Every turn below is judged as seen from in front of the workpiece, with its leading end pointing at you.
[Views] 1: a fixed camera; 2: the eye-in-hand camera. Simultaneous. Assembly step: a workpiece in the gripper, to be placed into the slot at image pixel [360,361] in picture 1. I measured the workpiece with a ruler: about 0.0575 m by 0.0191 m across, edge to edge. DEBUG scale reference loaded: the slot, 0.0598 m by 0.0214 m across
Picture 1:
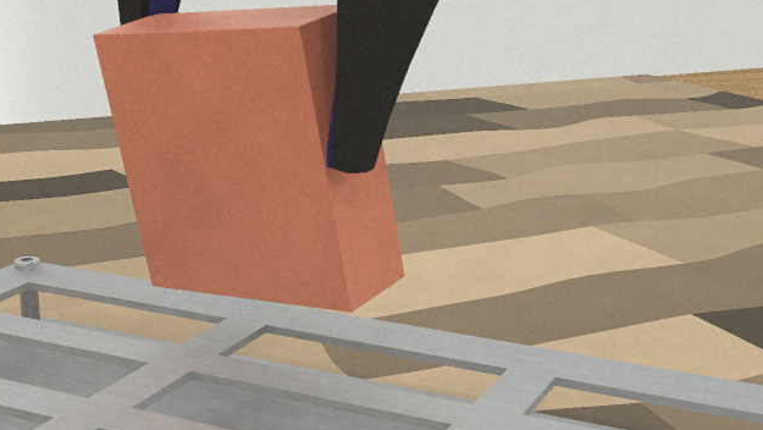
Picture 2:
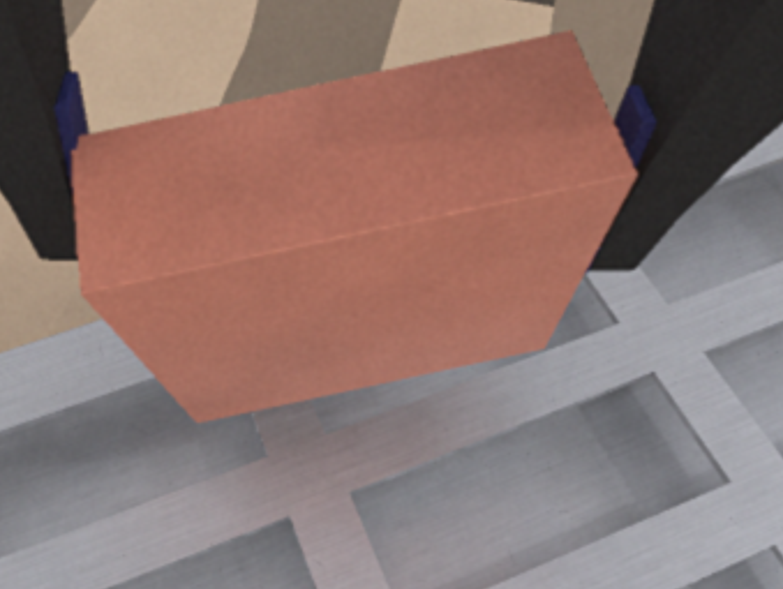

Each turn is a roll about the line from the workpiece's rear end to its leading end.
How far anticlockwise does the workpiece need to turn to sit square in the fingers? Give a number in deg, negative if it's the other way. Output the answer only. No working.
11

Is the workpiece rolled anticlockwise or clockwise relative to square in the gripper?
clockwise
